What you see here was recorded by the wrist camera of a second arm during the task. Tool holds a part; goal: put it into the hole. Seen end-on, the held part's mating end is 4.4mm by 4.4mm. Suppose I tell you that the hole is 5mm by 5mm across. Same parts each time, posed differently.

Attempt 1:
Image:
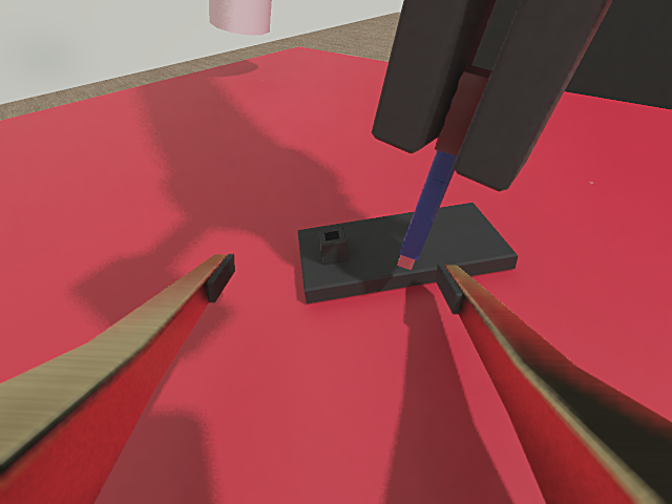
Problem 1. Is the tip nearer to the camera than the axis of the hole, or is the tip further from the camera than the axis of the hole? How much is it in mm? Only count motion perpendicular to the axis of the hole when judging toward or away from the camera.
18 mm nearer
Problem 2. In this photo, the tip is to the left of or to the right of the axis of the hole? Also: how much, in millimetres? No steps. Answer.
23 mm right
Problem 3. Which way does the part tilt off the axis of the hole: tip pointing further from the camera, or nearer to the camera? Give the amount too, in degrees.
1.1° further

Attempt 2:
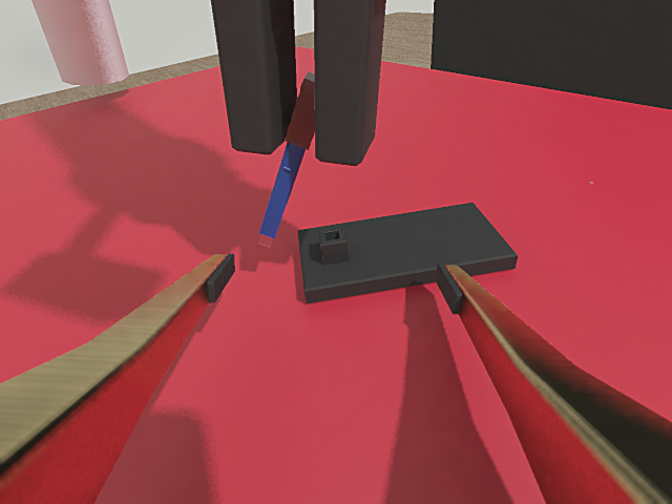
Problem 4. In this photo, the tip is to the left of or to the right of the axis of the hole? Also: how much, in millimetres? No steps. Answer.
23 mm left

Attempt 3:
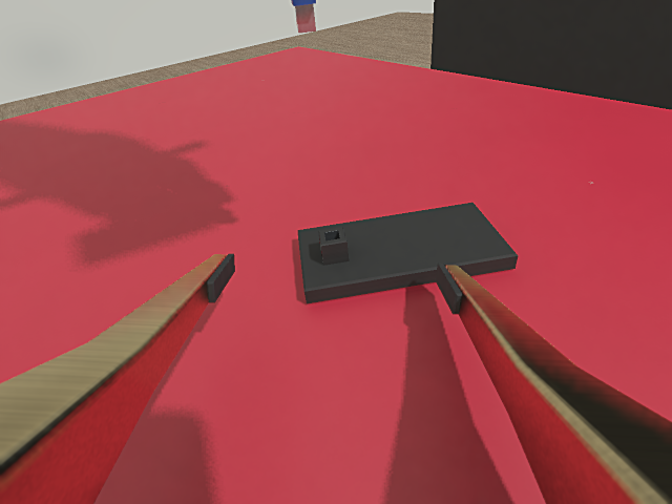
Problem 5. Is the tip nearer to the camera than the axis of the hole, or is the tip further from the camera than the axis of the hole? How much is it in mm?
0 mm
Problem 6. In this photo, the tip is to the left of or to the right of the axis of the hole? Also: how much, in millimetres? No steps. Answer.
0 mm
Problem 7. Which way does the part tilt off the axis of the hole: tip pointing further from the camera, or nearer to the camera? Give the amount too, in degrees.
0.1° nearer

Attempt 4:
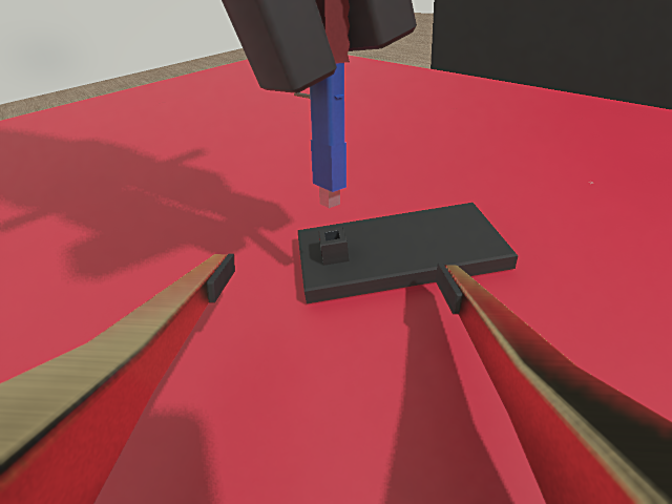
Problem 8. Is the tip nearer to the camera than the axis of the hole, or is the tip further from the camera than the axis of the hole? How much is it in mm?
10 mm nearer
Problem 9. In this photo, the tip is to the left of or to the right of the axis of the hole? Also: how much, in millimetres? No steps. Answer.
1 mm right
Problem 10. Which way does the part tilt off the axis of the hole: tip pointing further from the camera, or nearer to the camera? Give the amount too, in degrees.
7.5° nearer
